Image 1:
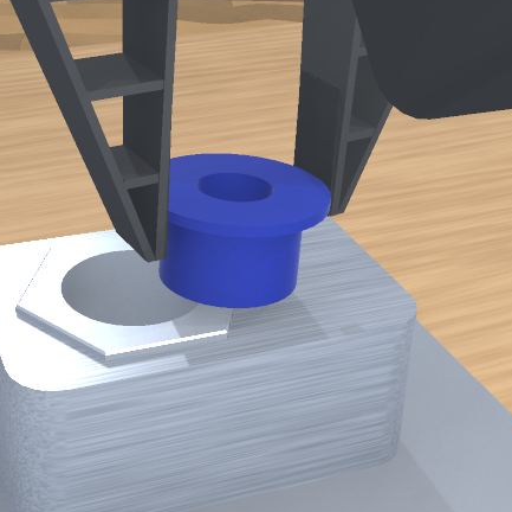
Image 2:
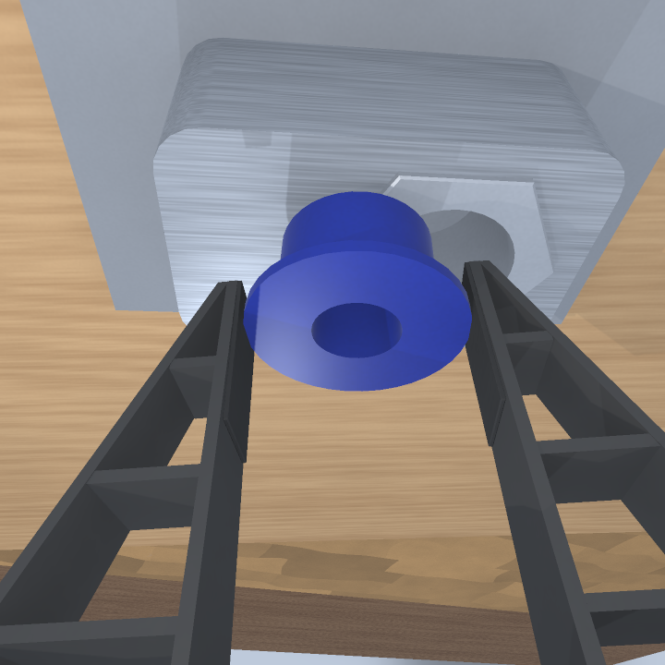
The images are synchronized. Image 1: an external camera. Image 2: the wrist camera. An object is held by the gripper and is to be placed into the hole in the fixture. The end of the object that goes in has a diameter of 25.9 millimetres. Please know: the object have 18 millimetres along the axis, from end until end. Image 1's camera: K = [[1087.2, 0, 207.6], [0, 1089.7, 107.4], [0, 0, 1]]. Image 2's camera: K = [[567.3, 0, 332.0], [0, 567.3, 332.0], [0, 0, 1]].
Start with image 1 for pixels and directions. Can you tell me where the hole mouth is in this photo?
[133, 285]

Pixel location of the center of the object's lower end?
[227, 274]

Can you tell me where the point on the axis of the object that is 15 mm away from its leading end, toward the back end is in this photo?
[233, 200]

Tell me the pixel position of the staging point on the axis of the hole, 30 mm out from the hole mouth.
[136, 138]

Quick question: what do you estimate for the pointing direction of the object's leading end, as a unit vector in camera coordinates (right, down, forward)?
[-0.07, 0.95, 0.30]

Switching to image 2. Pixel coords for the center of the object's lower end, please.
[356, 251]

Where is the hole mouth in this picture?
[440, 268]

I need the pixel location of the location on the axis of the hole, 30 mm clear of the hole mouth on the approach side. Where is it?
[471, 404]

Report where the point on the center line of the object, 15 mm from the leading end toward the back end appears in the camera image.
[356, 318]

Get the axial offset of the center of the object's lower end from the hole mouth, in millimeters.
2.6 mm

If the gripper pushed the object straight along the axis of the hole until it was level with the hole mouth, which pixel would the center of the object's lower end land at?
[355, 241]

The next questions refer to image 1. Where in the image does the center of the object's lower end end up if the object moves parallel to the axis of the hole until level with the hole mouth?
[227, 287]

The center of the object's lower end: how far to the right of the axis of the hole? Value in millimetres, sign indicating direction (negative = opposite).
17.5

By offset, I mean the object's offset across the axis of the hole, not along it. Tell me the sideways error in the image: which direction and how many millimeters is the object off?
Right, 17.5 mm

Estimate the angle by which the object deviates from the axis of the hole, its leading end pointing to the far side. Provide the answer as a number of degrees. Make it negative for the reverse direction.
-4

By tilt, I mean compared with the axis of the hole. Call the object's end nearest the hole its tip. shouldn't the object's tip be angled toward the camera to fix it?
no

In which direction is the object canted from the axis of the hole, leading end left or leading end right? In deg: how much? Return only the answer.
Left, 2 deg

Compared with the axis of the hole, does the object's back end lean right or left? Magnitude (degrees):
Right, 2 deg

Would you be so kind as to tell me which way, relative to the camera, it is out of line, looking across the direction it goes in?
Away from the camera

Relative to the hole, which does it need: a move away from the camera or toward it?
toward

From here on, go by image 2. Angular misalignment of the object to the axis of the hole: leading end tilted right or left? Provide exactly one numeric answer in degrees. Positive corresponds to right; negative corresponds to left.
4

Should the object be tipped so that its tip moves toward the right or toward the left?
Its tip should move toward the left.
